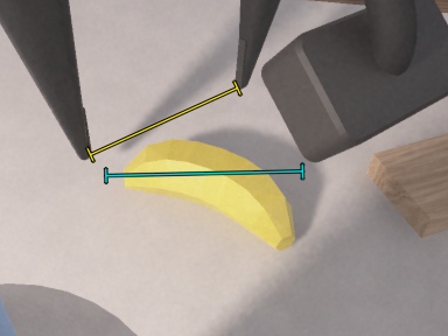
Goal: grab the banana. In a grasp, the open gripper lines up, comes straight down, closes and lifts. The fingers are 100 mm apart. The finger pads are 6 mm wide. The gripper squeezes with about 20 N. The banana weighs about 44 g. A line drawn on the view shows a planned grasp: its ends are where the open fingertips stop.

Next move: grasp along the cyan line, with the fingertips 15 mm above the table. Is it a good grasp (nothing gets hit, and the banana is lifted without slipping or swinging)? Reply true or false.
false
